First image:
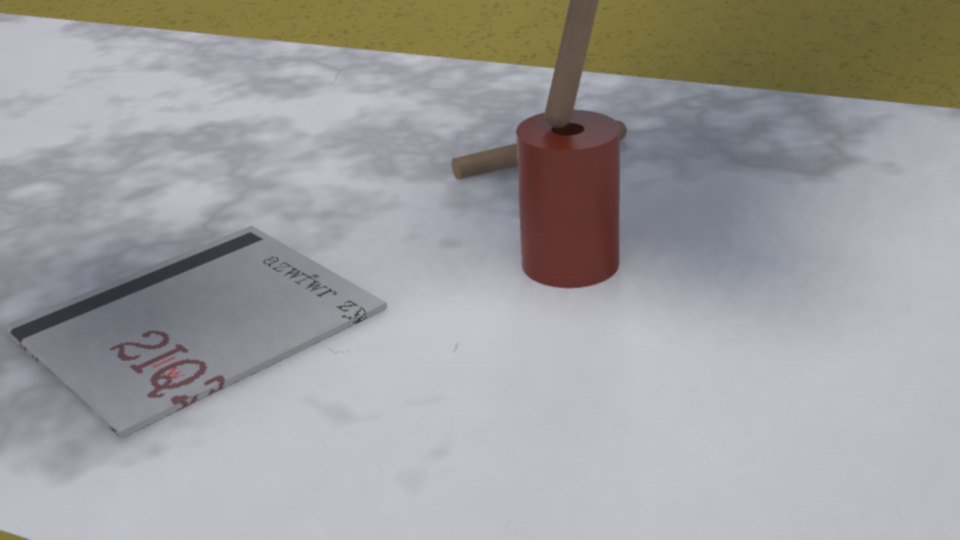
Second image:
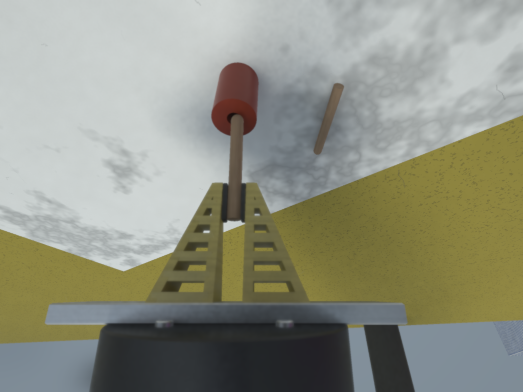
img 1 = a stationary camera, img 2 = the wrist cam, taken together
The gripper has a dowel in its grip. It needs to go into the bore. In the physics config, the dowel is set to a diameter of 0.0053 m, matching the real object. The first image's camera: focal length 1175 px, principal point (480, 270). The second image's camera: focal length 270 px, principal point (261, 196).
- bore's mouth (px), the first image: (567, 129)
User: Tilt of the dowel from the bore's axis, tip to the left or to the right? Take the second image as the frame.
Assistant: left
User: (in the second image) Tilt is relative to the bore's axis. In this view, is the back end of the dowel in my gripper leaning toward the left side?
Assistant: No
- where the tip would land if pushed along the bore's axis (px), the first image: (555, 128)
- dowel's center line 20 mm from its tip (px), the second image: (236, 156)
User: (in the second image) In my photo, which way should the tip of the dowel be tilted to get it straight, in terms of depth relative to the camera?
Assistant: Away from the camera
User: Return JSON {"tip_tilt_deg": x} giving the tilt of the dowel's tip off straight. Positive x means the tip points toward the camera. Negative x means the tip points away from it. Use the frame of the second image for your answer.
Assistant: {"tip_tilt_deg": 17}
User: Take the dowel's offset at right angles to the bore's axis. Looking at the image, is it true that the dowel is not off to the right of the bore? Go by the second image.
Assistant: No
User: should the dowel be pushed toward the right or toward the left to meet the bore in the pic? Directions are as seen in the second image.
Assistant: toward the left
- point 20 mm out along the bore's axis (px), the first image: (566, 29)
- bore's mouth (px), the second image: (234, 118)
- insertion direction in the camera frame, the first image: [0.05, 0.87, 0.49]
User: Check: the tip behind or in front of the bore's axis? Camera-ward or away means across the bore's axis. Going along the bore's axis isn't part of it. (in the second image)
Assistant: in front
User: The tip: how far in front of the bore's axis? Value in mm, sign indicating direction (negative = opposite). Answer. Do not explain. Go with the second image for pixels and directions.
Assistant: 2.1
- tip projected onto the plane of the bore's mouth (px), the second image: (237, 115)
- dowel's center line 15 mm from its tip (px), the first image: (572, 51)
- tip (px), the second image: (237, 115)
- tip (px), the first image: (555, 127)
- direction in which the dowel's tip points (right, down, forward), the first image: [-0.20, 0.92, 0.34]
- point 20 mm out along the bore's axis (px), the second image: (230, 150)
